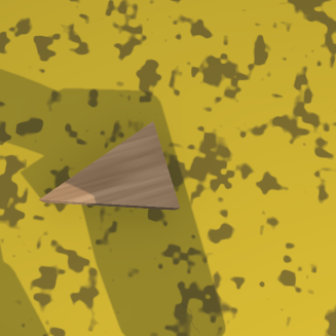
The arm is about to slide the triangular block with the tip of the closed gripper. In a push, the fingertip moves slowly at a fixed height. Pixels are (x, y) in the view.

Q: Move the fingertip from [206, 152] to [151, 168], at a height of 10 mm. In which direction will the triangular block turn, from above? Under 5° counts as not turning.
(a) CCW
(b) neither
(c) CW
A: b
